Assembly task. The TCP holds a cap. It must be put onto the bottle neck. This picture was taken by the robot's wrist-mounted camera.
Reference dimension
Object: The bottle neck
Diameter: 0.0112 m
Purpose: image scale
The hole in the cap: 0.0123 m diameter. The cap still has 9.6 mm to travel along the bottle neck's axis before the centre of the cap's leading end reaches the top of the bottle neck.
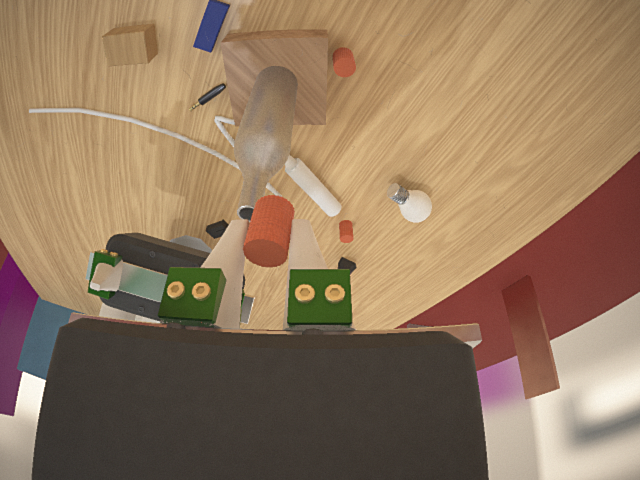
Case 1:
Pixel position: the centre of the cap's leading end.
[274, 210]

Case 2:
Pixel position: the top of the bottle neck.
[249, 214]

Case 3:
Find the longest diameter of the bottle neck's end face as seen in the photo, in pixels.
25 px

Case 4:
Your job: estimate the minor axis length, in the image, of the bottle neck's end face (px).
16 px

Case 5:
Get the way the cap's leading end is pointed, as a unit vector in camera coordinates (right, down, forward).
[0.06, -0.75, 0.66]

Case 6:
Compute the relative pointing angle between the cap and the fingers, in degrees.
6 degrees

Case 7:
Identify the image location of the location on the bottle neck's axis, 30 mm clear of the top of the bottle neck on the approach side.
[239, 272]

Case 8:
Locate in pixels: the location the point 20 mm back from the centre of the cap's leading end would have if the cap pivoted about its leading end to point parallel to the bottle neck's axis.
[269, 252]

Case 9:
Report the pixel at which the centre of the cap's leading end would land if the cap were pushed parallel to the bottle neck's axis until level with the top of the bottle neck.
[276, 192]

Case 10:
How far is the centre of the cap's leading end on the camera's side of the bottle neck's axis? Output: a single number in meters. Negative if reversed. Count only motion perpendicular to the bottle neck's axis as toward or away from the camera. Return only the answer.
0.0165

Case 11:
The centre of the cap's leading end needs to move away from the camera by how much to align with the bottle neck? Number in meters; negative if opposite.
0.0165

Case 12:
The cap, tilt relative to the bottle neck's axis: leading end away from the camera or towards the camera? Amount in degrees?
away, 4 degrees

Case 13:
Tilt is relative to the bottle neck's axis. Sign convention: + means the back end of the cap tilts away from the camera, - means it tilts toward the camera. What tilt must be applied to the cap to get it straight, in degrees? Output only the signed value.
+4

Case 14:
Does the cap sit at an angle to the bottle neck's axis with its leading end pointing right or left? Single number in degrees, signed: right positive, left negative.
5

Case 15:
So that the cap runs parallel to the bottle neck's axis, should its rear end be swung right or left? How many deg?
right, 5 degrees

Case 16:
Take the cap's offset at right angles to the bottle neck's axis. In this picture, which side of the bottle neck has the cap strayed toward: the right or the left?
It has strayed toward the right.
